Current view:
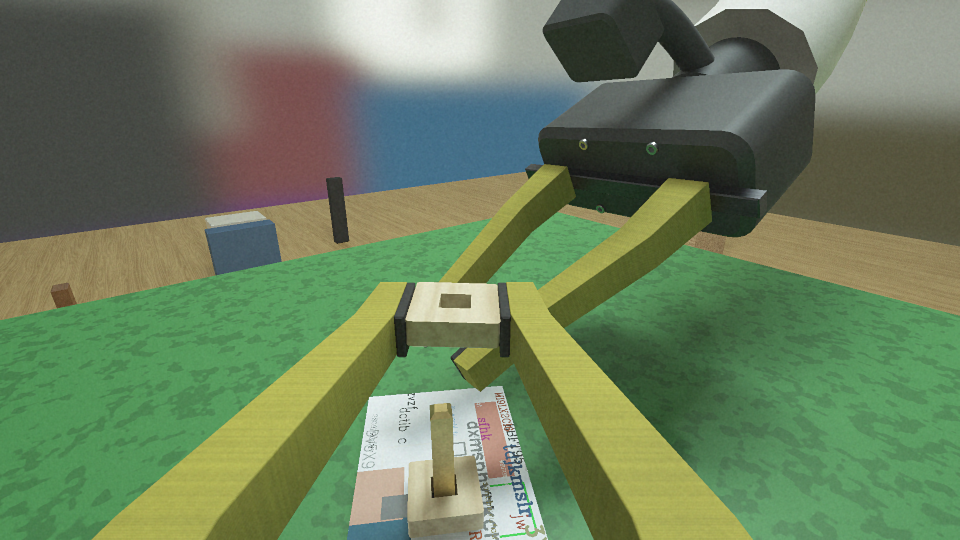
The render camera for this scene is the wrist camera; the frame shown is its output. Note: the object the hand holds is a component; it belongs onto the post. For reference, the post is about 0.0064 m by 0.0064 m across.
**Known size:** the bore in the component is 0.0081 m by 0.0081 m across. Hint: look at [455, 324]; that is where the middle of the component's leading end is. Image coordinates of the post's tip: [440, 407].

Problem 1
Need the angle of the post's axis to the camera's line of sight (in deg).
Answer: 51
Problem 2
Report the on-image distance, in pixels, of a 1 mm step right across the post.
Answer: 3.5
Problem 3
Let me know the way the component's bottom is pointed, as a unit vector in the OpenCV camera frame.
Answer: [-0.03, 0.92, 0.38]
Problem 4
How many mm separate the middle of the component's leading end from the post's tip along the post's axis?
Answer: 28 mm
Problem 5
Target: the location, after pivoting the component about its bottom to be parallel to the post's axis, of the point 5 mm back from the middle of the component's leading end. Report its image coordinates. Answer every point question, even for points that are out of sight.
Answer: [454, 307]
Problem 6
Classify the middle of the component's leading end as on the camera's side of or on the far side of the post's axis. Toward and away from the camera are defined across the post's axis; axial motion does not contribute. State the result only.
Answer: camera's side
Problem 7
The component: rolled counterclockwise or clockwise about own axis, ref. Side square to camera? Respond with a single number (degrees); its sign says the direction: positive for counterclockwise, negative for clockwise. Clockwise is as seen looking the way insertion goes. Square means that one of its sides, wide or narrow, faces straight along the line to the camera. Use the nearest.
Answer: -3
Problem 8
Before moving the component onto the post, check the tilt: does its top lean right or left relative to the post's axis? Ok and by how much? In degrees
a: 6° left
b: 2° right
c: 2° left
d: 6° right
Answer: b
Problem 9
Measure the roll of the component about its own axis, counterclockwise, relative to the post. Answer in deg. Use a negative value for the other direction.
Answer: -8
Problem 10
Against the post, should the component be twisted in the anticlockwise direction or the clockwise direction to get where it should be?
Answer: anticlockwise
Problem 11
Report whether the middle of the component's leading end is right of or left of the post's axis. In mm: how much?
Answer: 5 mm right
